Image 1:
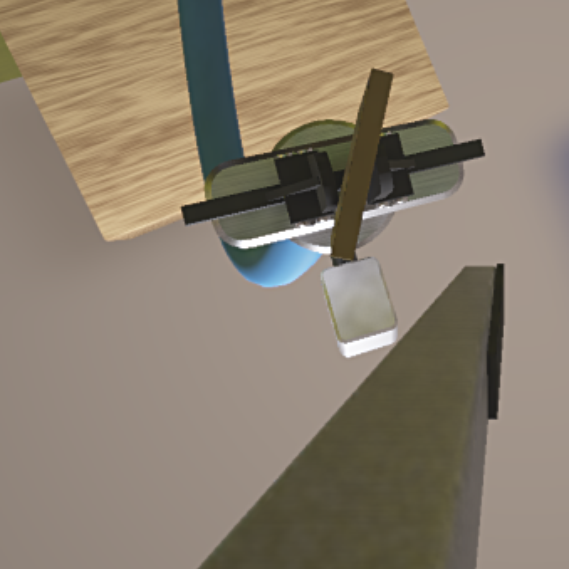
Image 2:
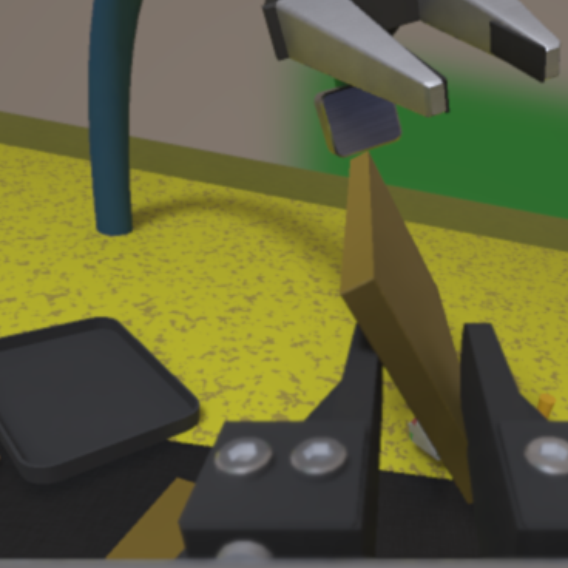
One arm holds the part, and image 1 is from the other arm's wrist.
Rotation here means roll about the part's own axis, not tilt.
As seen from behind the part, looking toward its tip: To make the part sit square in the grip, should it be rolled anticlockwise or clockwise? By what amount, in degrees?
clockwise, 26°
